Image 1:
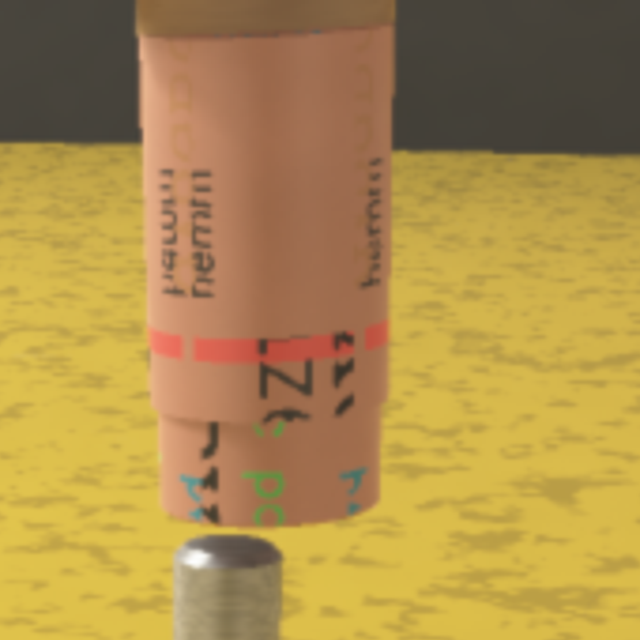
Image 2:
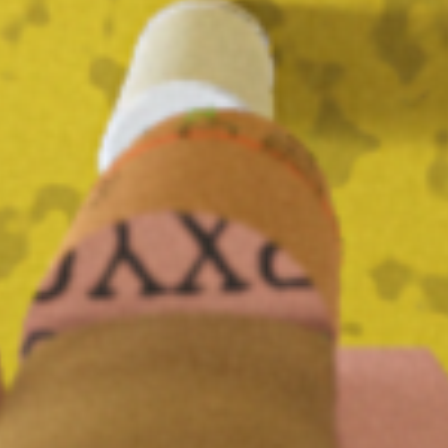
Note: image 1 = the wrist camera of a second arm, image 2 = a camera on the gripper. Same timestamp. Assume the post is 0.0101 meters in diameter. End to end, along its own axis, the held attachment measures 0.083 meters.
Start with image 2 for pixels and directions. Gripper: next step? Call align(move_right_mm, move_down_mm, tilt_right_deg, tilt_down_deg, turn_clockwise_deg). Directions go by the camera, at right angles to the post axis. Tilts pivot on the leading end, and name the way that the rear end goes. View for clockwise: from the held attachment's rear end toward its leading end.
align(-3.7, 0.8, 2, 0, 0)
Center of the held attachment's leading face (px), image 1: [270, 503]
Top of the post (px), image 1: [229, 544]
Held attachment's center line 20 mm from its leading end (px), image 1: [268, 277]
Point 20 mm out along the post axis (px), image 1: [234, 321]
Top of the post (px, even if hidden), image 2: [177, 220]
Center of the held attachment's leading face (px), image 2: [218, 221]
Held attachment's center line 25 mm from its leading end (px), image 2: [196, 302]
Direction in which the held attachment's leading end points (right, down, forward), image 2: [0.00, -0.29, 0.96]
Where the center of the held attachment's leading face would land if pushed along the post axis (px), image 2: [219, 210]
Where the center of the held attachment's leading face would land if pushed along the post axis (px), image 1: [268, 542]
